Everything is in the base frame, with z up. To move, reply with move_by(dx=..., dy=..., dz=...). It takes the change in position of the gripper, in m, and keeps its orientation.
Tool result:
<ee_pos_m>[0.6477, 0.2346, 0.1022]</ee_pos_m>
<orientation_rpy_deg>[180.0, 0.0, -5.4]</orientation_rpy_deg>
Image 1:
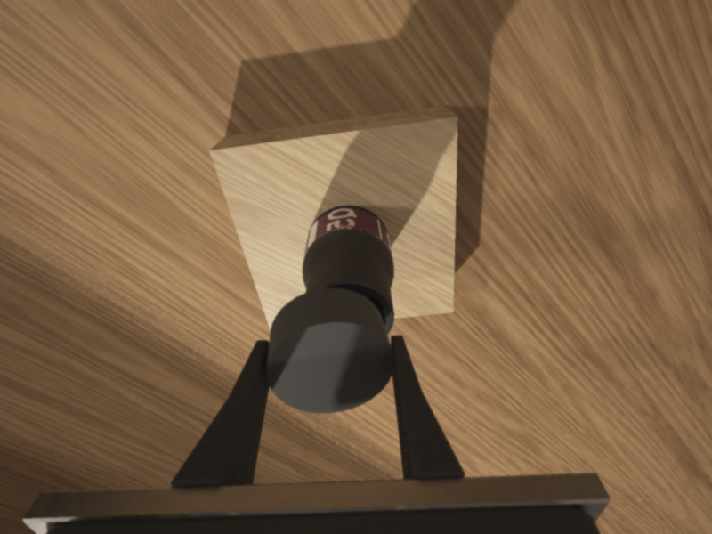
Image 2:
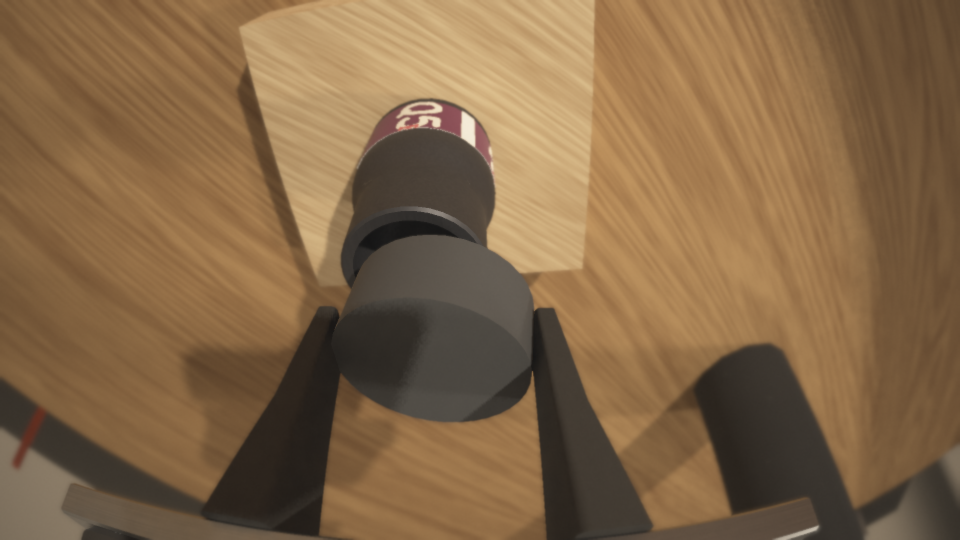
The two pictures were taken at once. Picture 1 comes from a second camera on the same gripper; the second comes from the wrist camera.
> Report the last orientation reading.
[180.0, 0.0, -5.4]

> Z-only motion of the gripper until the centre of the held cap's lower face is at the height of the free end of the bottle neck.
move_by(dx=0.0000, dy=0.0000, dz=-0.0097)

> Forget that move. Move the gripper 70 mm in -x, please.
move_by(dx=-0.0700, dy=0.0000, dz=0.0000)
